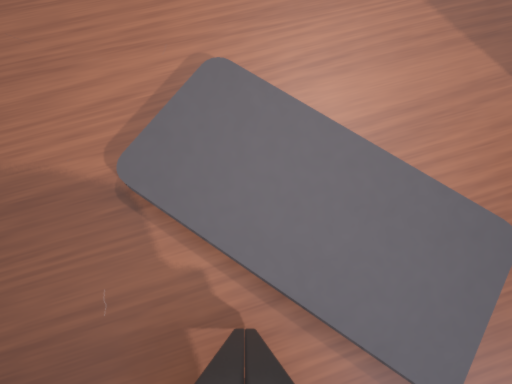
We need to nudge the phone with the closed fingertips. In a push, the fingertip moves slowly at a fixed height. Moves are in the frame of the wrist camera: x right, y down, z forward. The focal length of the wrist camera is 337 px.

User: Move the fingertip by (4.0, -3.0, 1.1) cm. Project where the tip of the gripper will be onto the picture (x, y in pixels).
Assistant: (344, 248)

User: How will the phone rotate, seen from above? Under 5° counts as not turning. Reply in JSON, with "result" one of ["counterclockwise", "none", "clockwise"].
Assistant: {"result": "counterclockwise"}
